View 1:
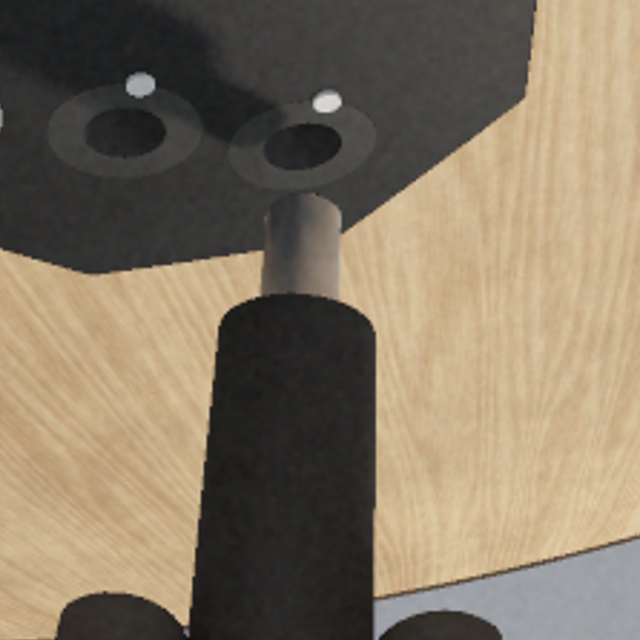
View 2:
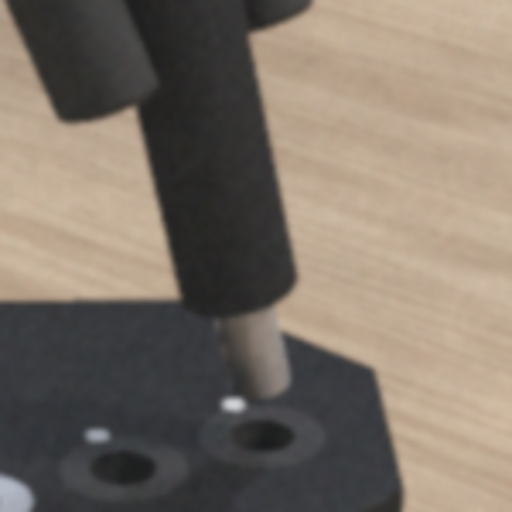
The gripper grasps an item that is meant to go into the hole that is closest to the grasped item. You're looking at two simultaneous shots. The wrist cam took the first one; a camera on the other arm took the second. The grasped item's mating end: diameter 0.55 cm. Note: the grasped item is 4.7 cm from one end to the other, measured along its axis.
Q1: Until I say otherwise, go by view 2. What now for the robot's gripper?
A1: Tilt the item's tail end 11° right and 4° away from the camera, pivoting on its leading end. Shift the item 0.8 mm away from the camera. Then push it straight in.
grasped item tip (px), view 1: (304, 208)
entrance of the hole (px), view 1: (302, 146)
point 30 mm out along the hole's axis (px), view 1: (373, 528)
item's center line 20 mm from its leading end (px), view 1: (290, 455)
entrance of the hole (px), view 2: (261, 436)
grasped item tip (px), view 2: (261, 390)
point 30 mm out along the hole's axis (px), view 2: (268, 131)
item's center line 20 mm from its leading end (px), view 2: (219, 196)
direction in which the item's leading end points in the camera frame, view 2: [0.17, 0.84, 0.52]
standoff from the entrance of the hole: 5.2 mm
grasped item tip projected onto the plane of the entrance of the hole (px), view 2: (260, 440)
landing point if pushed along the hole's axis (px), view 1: (294, 151)
